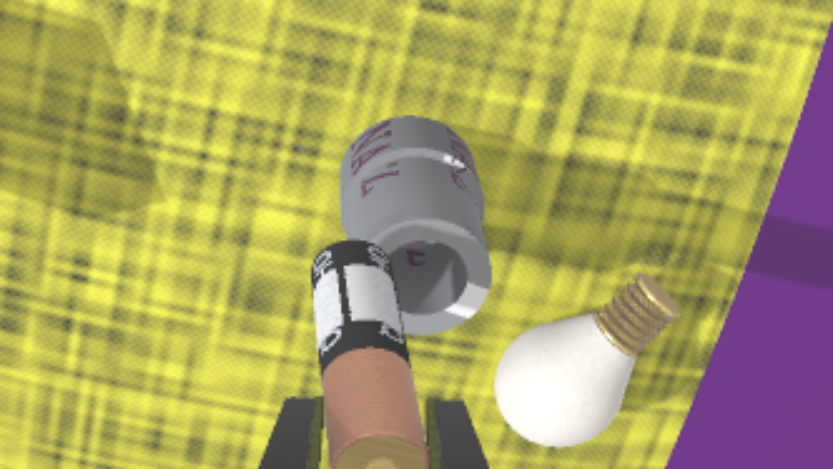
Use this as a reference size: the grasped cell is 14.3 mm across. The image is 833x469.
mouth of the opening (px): (423, 278)
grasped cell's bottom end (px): (351, 271)
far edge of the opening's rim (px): (426, 314)
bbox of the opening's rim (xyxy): [378, 240, 467, 315]
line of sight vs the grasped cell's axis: 36.3°
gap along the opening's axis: 10.0 mm
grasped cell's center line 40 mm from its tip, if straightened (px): (358, 403)
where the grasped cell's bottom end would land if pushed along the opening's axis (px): (349, 243)
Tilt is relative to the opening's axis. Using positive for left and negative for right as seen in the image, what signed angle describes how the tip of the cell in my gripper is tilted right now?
2.6°
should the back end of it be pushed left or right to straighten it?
left
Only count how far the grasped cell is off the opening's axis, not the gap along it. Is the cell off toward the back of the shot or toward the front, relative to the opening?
Toward the front
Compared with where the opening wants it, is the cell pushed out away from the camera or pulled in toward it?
Pulled in
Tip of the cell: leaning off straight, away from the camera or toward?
Toward
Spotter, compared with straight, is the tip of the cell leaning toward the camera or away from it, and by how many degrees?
Toward the camera, 5.9°
